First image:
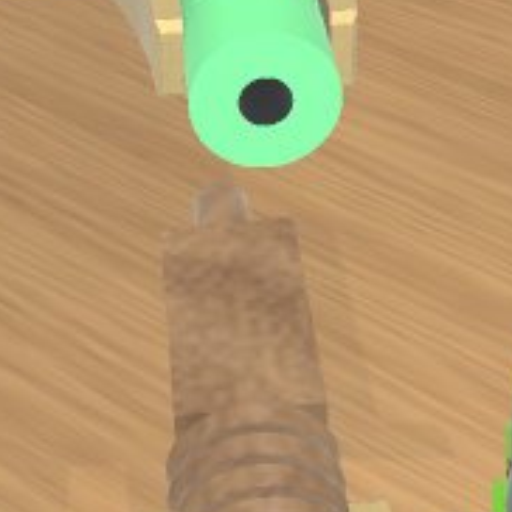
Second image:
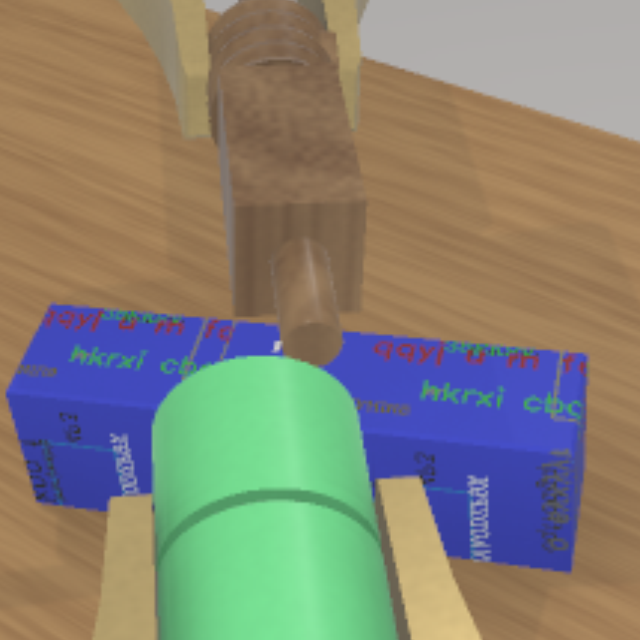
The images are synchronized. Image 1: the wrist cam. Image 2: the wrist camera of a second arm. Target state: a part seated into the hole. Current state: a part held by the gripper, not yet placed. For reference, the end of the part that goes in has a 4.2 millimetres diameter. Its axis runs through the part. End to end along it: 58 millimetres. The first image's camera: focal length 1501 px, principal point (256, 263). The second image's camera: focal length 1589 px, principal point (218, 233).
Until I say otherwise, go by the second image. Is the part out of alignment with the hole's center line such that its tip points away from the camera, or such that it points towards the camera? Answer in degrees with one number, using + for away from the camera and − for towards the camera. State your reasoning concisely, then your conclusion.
Tip at (312, 345)
30 mm back along its center line: (275, 108)
If it were straight, that would be at (274, 98)
The difference has a component of 10.2 px away from the camera
At about 10.04 px/mm, that's 10.2 / 10.04 = 1.0 mm
Its back end leans asin(1.0 / 30) = 2° that way, so its tip points towards the camera
So: -2
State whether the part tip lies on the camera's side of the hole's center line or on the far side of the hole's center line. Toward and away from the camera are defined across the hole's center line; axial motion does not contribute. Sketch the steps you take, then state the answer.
The second image: tip at (312, 345), hole at (255, 432)
The first image: tip at (220, 202), hole at (265, 102)
Let g be the gap along the axis, d the offset away from the second image's camera, and s the offset to the right in the second image
s ≈ 4.4 mm
In the second image it looks 5.3 mm out along the axis: 0.72 g - 0.69 d + 0.02 s = 5.3
In the first image it looks 6.9 mm out along the axis: 0.51 g + 0.83 d - 0.21 s = 6.9
Solving: g = 10.2 mm, d = 3.1 mm
So: Far side
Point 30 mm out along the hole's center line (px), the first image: (310, 329)
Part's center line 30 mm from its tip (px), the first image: (255, 484)
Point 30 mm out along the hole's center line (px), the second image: (225, 147)
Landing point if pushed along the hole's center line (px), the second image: (329, 457)
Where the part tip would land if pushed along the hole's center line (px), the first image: (210, 133)
